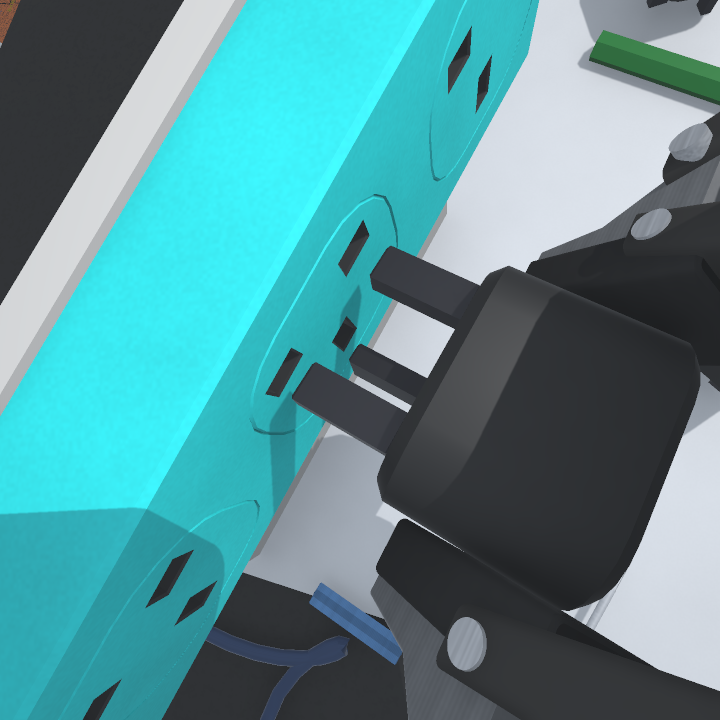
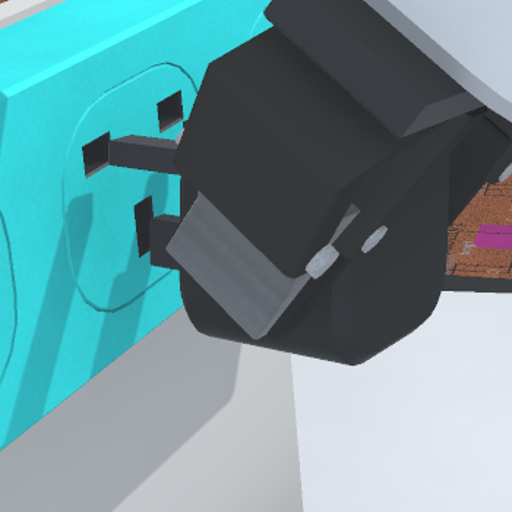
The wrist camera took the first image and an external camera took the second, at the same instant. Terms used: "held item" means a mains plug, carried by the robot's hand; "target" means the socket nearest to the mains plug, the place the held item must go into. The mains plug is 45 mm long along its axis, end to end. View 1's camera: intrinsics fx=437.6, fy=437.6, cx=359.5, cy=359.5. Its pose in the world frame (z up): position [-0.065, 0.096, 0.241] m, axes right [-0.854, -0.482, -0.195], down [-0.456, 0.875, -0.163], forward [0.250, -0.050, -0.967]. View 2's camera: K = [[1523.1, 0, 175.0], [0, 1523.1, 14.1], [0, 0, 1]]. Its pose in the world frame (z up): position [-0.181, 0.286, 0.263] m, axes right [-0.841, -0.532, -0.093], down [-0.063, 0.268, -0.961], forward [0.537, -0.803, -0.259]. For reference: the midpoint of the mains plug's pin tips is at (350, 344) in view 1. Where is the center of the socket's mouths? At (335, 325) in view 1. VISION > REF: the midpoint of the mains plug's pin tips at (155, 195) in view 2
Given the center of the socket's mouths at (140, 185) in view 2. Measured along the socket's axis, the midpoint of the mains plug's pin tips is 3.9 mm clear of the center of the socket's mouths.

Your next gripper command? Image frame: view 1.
Twist the mains plug 11° counterclockwise, as seen from its tail end. Move the mains plug 2 mm up in the image and 1 mm toward the camera. Then slide it straight in.
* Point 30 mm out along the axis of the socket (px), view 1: (494, 408)
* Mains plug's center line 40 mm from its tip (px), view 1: (574, 462)
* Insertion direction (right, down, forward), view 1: [-0.85, -0.46, 0.25]
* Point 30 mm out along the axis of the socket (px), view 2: (297, 208)
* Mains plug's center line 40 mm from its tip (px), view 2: (373, 228)
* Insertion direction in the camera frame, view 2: [-0.84, -0.06, 0.54]
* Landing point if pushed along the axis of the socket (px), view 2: (136, 192)
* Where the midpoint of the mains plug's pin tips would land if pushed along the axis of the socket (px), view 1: (331, 334)

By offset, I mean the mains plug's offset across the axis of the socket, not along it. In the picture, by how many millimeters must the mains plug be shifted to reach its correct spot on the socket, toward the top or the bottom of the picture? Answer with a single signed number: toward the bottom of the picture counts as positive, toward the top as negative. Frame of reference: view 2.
-1 mm

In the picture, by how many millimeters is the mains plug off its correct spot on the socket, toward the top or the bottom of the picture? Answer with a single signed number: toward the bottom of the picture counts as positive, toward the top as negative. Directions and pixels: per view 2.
+1 mm

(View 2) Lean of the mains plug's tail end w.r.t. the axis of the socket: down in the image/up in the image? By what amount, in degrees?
0°
